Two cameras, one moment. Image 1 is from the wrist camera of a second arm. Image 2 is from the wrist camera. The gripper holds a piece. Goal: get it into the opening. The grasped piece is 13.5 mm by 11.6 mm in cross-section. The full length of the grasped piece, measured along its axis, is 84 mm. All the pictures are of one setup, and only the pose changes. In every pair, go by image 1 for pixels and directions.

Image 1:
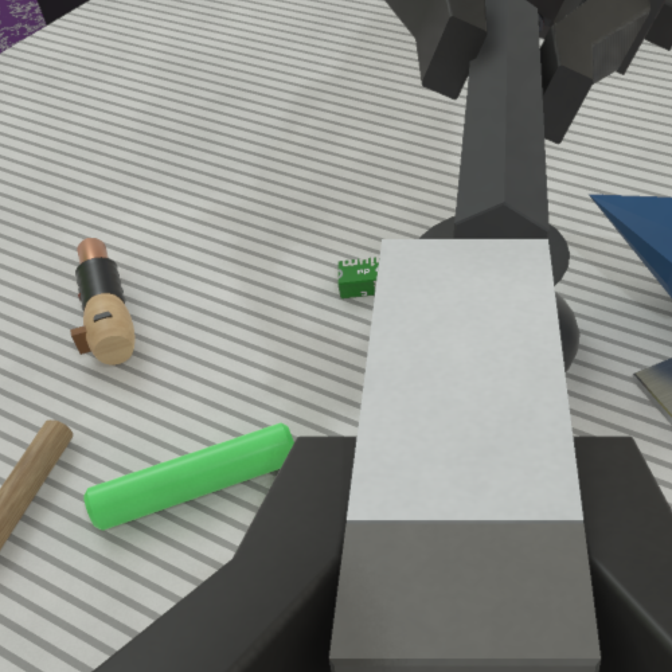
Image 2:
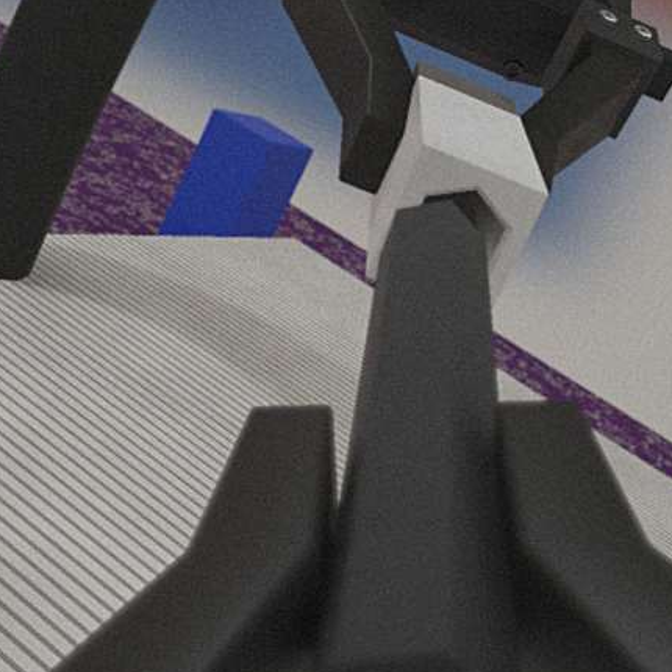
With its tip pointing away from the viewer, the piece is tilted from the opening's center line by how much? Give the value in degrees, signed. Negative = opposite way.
-1
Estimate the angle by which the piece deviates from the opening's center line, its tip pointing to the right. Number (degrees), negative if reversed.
-2
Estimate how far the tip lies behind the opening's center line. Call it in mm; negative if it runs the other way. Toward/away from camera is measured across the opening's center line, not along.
-1.1
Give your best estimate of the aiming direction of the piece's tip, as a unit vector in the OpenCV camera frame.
[-0.04, 0.63, -0.78]

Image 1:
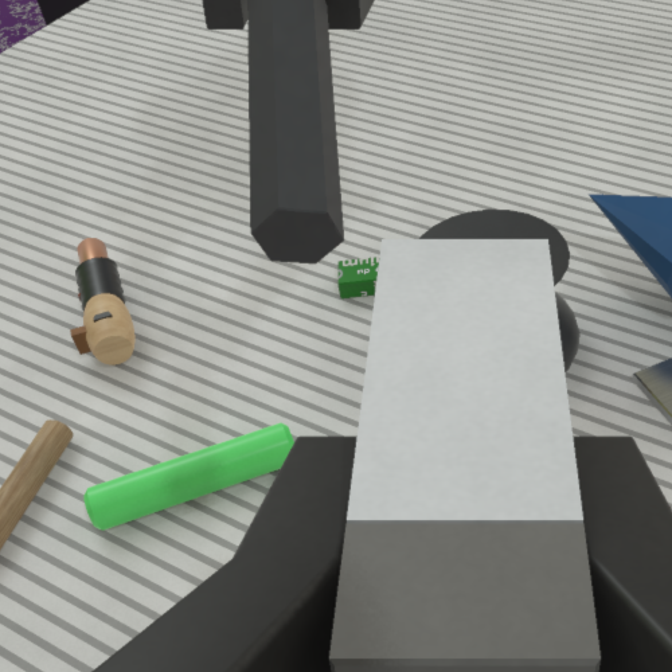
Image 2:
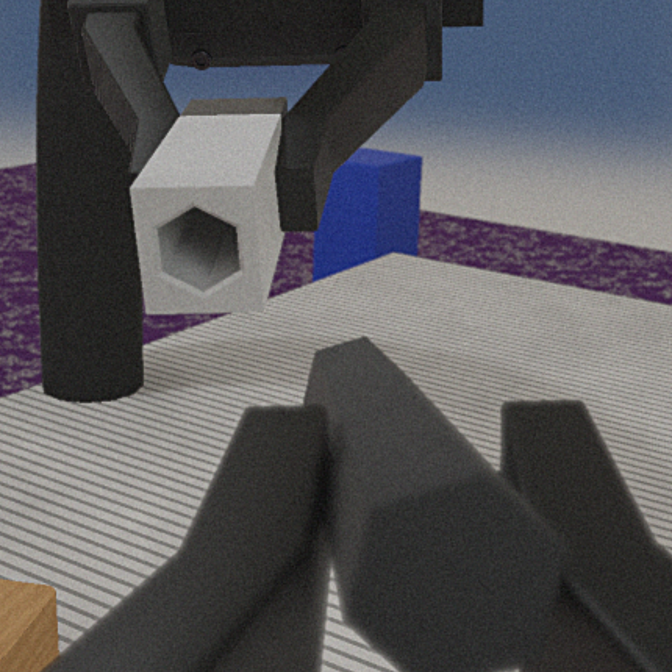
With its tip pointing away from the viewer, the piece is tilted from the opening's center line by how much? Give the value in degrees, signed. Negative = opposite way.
18
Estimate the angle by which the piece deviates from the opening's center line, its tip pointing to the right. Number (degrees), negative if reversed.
10
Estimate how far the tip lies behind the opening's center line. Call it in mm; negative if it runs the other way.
11.5
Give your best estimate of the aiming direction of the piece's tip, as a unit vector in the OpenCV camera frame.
[0.12, 0.85, -0.51]

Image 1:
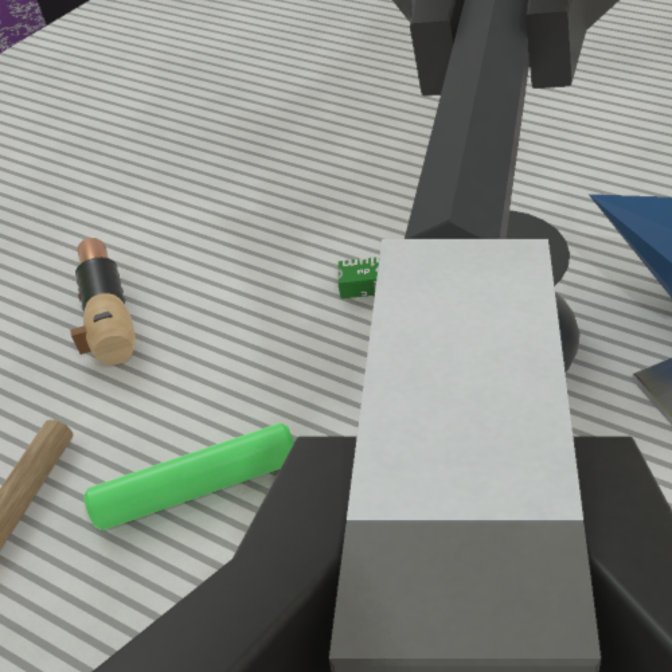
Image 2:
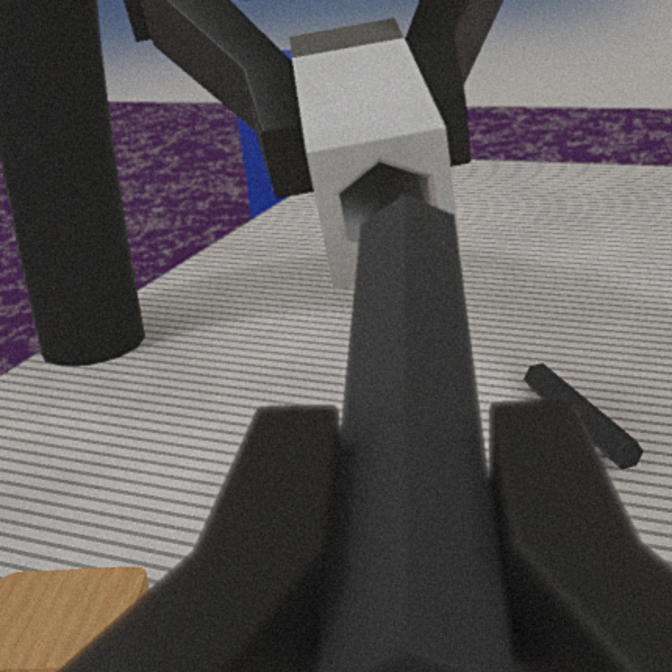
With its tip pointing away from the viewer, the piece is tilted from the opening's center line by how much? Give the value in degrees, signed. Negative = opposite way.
6
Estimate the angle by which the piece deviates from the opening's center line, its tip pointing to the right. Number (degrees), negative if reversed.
-6
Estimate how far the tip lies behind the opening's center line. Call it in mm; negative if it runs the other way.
0.1
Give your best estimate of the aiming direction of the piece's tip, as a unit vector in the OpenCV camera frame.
[-0.11, 0.71, -0.69]
